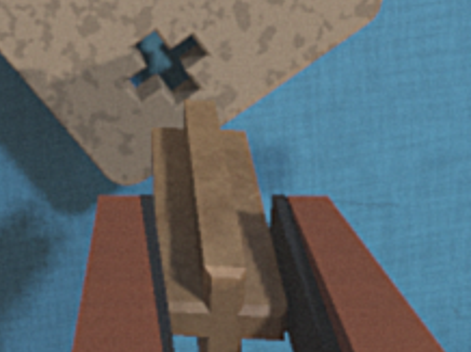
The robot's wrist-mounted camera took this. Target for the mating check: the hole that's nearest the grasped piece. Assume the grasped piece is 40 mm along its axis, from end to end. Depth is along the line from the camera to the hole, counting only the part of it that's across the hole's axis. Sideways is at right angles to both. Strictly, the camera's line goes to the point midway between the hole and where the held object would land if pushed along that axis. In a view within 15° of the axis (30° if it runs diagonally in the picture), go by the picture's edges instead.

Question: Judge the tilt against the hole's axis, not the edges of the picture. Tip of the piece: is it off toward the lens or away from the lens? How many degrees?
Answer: Away from the lens, 4°
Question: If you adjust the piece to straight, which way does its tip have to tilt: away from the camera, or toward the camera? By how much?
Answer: Toward the camera, 4 degrees
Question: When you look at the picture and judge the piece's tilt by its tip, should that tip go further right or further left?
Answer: The tip should go further left.
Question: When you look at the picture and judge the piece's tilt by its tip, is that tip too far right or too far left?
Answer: The tip is too far right.
